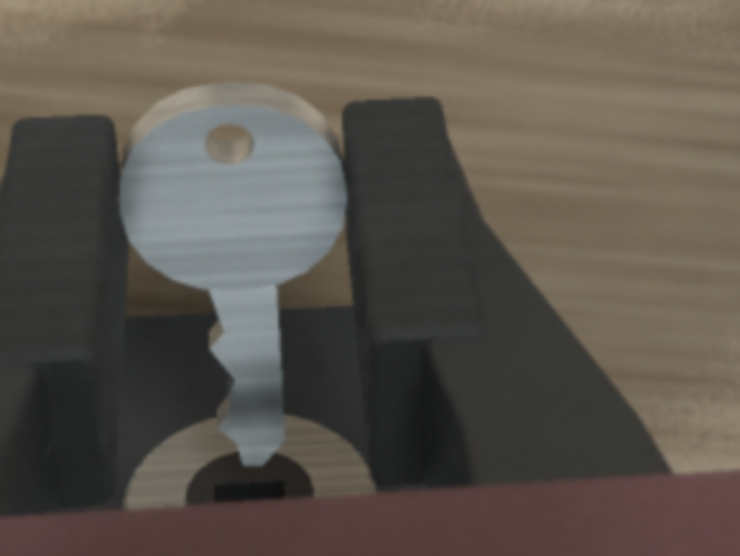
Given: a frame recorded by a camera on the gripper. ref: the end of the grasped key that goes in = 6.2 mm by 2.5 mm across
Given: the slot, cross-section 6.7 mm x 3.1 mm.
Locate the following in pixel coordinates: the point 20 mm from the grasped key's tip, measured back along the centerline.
(240, 287)

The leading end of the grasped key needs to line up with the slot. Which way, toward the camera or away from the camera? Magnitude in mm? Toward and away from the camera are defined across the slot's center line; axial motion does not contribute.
0.5 mm toward

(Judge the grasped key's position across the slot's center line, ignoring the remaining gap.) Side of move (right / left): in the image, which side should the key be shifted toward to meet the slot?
Left

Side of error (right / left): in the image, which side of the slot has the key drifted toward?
Right

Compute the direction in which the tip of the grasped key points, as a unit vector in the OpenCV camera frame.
[0.01, 0.81, 0.59]

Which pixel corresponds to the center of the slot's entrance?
(249, 494)

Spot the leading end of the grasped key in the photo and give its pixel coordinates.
(253, 456)

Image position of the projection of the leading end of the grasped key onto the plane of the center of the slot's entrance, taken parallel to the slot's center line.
(255, 490)

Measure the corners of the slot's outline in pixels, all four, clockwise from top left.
(214, 485), (284, 481), (285, 504), (213, 508)

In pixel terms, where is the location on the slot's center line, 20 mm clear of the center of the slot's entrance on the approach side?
(237, 331)

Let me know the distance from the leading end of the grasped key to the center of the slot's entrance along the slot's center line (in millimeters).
4.5

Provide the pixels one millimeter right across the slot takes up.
10.6
